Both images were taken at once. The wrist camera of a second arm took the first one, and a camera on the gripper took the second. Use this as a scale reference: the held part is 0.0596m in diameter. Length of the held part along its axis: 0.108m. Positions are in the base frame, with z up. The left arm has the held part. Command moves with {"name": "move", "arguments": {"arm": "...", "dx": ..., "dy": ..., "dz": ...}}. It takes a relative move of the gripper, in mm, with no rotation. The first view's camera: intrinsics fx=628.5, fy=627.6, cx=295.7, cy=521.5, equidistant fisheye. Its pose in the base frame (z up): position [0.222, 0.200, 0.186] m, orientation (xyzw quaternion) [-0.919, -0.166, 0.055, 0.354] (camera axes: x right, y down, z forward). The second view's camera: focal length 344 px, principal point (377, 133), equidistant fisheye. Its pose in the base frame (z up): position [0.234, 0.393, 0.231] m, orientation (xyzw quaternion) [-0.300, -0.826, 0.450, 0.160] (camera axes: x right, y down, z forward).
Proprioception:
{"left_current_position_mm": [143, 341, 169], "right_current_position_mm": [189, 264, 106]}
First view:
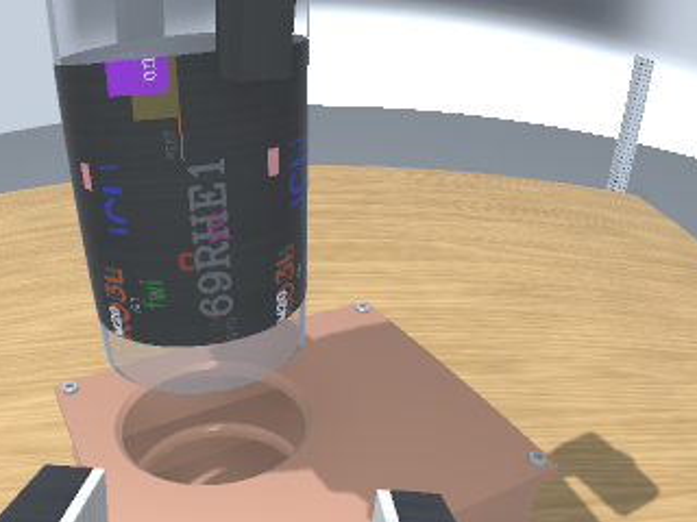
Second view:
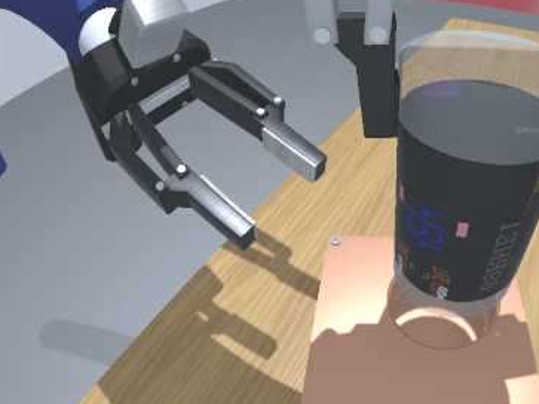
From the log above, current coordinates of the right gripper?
[189, 264, 106]

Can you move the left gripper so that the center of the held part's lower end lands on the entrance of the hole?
{"name": "move", "arguments": {"arm": "left", "dx": 0, "dy": 0, "dz": -30}}
